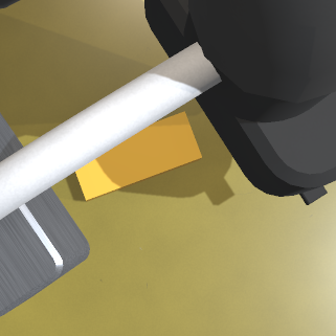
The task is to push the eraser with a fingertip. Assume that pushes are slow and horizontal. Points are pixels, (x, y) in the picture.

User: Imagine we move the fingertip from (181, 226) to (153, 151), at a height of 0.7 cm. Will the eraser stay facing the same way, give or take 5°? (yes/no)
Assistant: no
